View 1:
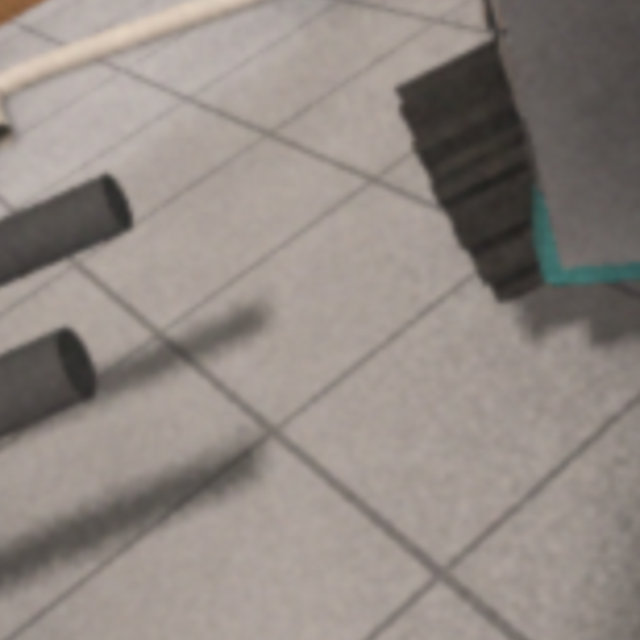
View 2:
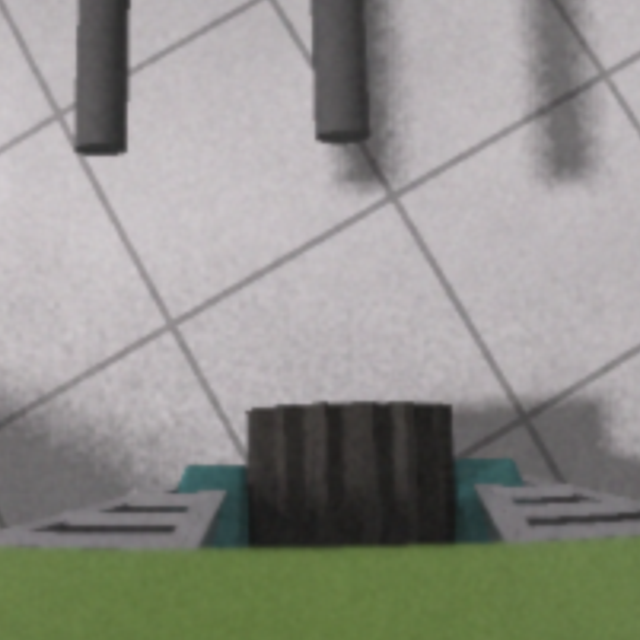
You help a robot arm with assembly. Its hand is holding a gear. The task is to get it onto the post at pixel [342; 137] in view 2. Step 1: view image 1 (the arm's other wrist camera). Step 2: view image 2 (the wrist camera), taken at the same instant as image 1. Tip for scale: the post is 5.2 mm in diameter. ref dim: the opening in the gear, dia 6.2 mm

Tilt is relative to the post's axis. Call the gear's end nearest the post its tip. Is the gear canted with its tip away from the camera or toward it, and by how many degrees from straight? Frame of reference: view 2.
Tip away from the camera, 3.2°

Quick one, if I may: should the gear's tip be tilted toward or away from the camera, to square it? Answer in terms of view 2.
Toward

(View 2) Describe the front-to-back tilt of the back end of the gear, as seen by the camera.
Leaning toward the camera

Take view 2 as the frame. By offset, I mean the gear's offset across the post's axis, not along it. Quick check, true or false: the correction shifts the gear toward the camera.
True

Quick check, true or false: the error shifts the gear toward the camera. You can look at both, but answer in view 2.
False
